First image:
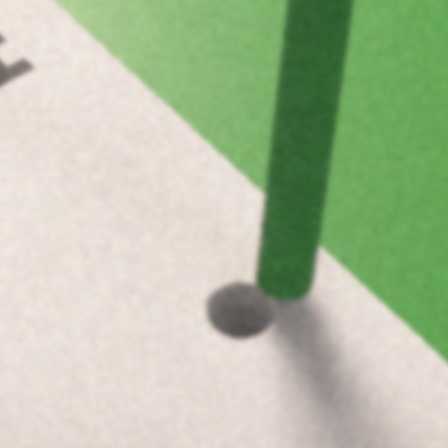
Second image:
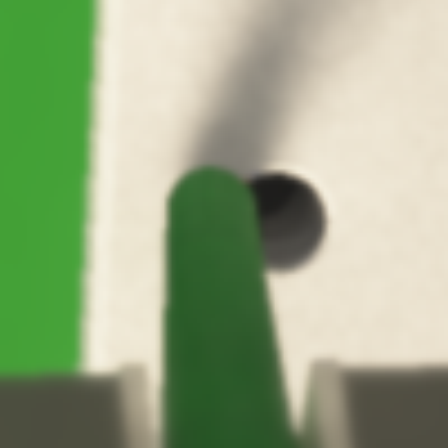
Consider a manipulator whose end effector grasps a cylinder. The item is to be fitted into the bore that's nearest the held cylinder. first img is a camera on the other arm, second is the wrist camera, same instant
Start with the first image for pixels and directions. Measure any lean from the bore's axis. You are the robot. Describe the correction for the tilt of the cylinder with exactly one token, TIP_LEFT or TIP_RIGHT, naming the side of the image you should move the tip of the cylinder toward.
TIP_RIGHT
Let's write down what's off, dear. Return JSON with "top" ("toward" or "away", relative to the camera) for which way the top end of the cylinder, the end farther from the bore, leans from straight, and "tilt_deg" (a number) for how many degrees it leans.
{"top": "away", "tilt_deg": 2.3}
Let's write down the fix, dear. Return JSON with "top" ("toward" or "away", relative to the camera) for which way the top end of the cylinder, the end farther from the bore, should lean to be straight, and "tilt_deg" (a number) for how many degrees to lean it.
{"top": "toward", "tilt_deg": 2.3}
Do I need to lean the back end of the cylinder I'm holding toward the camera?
Yes.
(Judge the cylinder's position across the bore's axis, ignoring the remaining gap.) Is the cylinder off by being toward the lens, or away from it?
Away from the lens, 1.9 mm.
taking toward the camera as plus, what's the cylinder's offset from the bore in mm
-1.9 mm
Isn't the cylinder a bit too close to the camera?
No
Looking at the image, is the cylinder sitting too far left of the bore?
No
